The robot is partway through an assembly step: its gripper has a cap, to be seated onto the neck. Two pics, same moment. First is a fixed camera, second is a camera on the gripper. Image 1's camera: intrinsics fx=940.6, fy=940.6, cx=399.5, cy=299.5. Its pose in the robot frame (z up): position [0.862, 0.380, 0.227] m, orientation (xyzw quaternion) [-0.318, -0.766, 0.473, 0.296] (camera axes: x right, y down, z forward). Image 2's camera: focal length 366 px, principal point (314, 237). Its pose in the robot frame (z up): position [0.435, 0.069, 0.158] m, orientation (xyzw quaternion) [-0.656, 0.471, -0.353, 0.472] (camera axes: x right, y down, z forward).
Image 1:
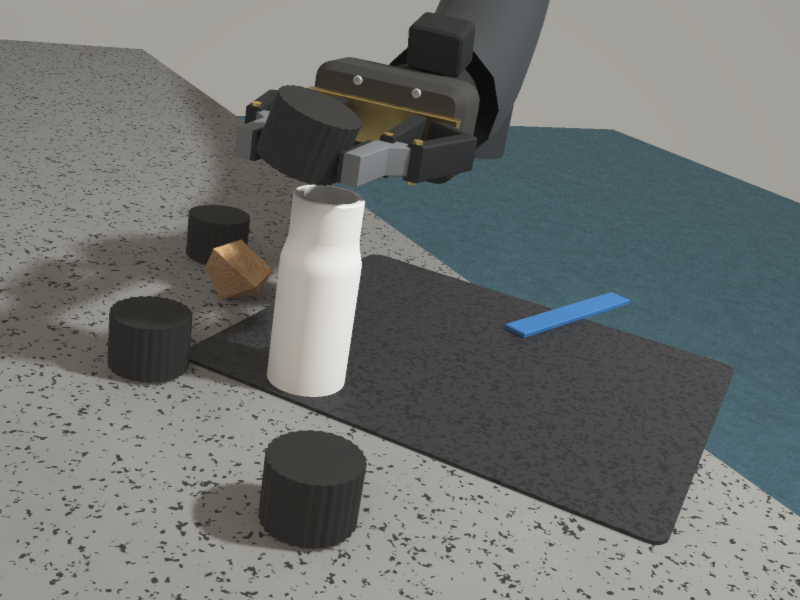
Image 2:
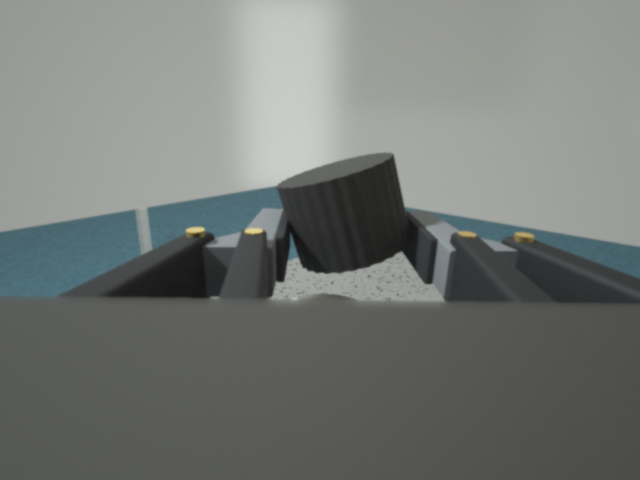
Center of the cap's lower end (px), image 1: (297, 162)
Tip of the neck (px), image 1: (329, 195)
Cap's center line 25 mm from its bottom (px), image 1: (317, 114)
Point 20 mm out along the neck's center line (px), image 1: (334, 154)
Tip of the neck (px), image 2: (326, 316)
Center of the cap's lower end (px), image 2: (354, 247)
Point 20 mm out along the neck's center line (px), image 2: (328, 258)
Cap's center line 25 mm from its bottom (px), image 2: (336, 179)
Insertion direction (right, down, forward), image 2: [-0.02, 0.95, 0.30]
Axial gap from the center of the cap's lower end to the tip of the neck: 17 mm
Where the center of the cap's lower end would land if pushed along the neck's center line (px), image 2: (351, 291)
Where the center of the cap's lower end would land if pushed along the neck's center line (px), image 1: (293, 198)
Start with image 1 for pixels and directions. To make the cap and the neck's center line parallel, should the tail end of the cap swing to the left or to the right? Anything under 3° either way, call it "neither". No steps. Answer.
Left
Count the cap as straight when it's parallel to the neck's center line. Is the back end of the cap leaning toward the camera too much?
Yes
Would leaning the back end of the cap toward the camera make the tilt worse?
Yes
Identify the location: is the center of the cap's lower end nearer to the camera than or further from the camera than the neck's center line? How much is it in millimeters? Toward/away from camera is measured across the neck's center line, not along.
Nearer, 13 mm
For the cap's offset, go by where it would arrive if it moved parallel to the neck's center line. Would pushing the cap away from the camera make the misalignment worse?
No
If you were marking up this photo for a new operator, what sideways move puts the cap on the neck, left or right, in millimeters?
Right, 17 mm
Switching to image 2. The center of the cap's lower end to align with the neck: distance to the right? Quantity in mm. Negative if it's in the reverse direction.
-8
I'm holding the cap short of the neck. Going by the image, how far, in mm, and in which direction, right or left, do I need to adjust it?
8 mm, left
